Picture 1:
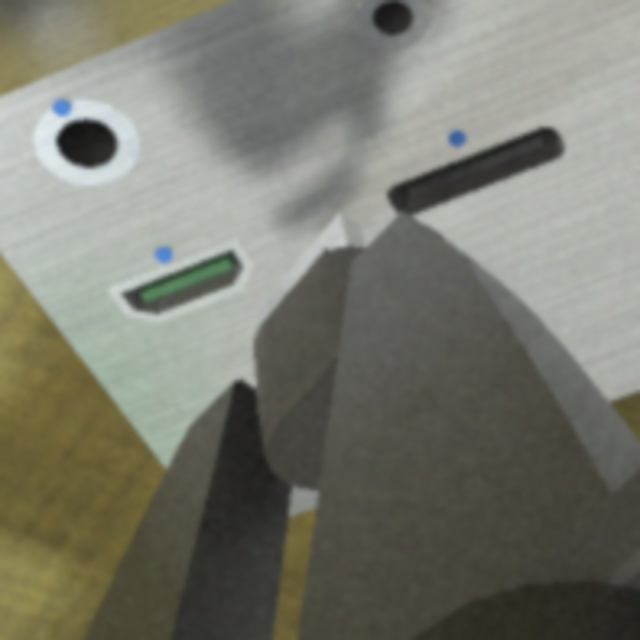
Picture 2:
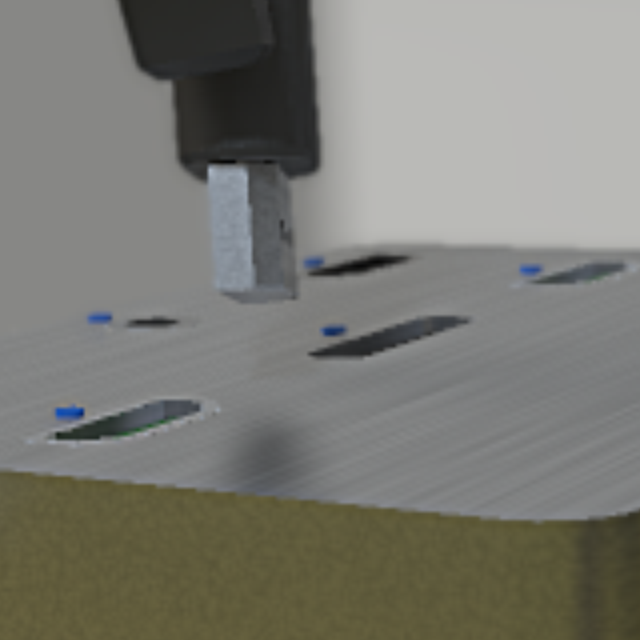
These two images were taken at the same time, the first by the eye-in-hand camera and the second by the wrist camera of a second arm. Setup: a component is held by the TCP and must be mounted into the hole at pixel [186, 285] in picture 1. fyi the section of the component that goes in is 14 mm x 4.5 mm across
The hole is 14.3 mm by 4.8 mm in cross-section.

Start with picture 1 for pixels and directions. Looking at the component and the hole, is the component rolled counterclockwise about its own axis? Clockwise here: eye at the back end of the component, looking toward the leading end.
yes
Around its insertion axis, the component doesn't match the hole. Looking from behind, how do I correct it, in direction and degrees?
Clockwise by 25°
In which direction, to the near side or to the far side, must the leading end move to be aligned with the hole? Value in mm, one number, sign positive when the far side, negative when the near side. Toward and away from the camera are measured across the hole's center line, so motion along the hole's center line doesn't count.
+8
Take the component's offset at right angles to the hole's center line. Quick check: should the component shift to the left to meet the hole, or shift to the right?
It should shift to the left.
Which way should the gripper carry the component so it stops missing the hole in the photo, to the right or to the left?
It should carry it to the left.
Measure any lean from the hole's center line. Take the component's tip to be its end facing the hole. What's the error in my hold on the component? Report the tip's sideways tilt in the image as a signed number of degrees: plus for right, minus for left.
-5°
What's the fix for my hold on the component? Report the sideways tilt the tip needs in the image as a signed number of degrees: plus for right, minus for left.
5°
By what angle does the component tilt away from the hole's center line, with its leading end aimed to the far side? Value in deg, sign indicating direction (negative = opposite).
+11
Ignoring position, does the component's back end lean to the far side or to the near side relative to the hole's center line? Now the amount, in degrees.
11° to the near side
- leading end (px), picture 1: (315, 268)
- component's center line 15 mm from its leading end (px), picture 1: (328, 343)
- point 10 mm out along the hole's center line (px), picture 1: (178, 347)
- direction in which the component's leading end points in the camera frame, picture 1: [-0.16, -0.31, 0.94]
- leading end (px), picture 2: (259, 296)
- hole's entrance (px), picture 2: (135, 420)
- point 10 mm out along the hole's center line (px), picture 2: (127, 269)
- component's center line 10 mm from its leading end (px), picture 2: (250, 156)
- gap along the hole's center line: 6 mm
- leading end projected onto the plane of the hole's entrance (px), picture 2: (263, 379)
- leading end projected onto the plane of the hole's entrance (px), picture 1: (316, 234)
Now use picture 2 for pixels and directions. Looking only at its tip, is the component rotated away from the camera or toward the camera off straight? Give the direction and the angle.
Toward the camera, 12°
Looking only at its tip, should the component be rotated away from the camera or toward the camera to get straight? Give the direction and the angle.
Away from the camera, 12°
